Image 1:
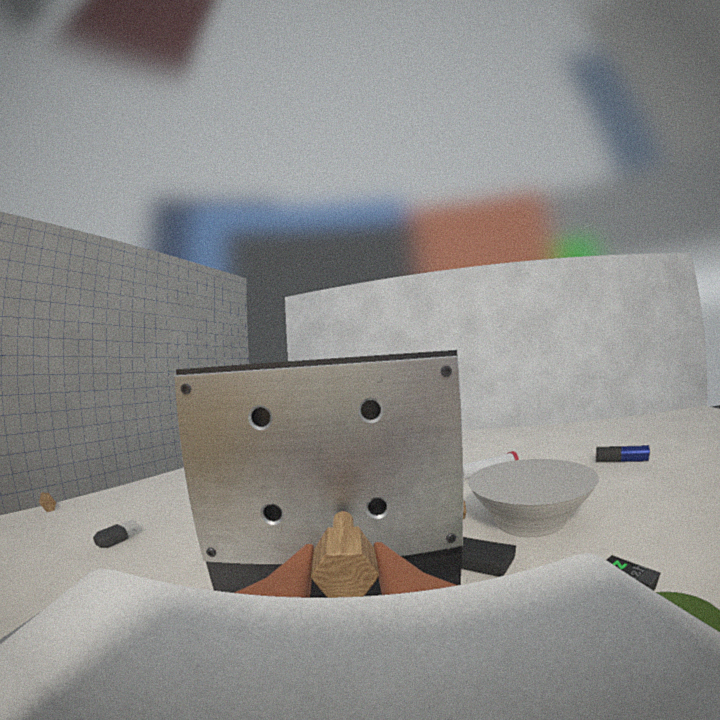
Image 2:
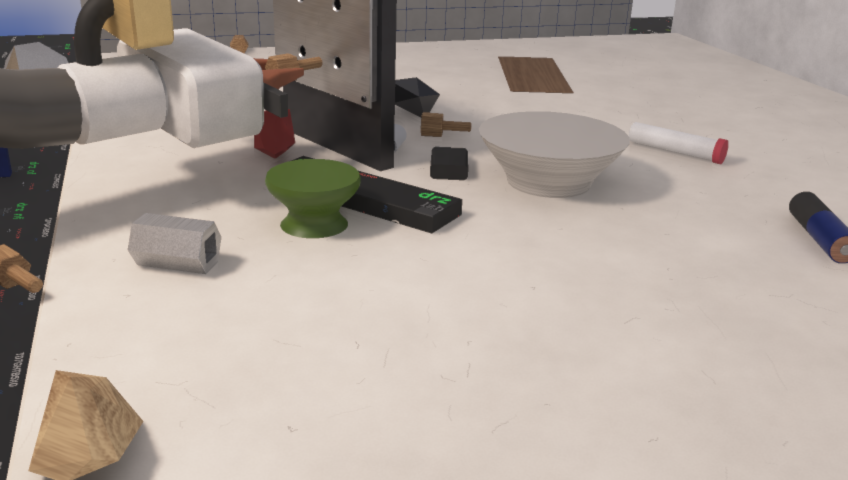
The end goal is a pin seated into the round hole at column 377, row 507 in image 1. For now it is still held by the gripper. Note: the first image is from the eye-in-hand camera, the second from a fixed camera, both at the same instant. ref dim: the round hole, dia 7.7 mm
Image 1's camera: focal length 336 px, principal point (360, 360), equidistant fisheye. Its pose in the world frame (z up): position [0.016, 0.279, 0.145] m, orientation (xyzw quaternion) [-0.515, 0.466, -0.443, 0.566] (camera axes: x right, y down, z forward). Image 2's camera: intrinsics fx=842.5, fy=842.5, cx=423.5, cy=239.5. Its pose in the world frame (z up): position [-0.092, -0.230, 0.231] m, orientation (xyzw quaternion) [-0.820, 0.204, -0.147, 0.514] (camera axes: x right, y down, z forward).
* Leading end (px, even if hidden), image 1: (343, 519)
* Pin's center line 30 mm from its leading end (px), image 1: (344, 561)
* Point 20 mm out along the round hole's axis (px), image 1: (384, 530)
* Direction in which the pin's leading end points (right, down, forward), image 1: [-0.06, 0.03, 1.00]
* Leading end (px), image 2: (320, 61)
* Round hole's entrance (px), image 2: (337, 62)
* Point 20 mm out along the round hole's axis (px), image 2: (313, 66)
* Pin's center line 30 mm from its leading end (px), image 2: (283, 68)
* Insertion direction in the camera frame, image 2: [0.73, -0.27, 0.62]
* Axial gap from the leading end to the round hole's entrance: 4.3 mm
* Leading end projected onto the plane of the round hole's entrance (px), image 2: (325, 61)
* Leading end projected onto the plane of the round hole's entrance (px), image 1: (343, 514)
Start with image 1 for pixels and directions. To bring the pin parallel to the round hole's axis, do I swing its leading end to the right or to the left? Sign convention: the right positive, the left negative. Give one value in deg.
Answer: -1
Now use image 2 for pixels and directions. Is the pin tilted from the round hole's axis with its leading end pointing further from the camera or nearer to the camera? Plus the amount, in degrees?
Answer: Nearer, 1°
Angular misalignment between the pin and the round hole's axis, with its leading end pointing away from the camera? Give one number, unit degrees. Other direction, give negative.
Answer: -1
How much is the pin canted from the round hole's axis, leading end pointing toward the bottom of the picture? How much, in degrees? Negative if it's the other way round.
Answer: 0
